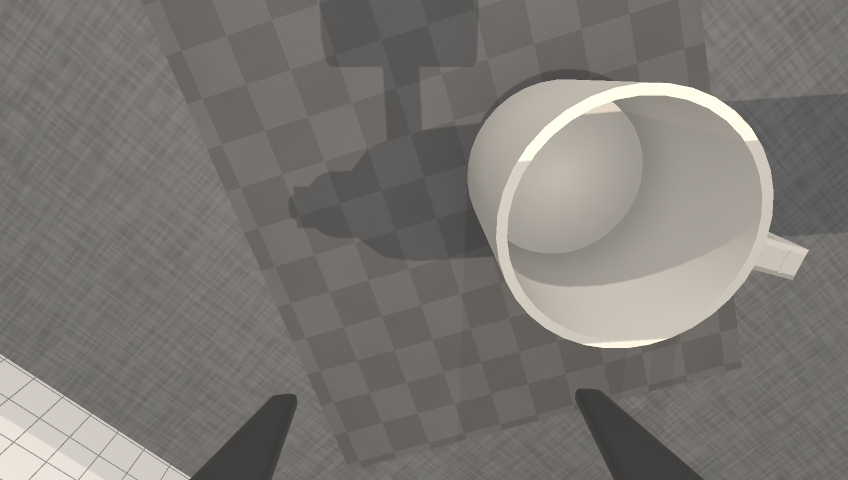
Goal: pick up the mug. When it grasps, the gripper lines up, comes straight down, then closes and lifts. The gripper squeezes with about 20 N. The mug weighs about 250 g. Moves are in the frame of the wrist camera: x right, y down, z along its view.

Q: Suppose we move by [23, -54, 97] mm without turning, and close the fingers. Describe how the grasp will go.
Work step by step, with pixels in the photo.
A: Open fingertips: [413, 191] and [557, 189]
Their height above the table: 41 mm
Way in: clear.
The fingers overlap it by 49 mm from their tips.
Width at the pads: 3 mm
Once gripped, the pads press on it head-on.
Weight: about 250 g
Center of mass: [594, 194], 48 mm horizontally from the middle of where it's gripped
The pads can hold that.
Answer: It's held firmly, and lifts cleanly.
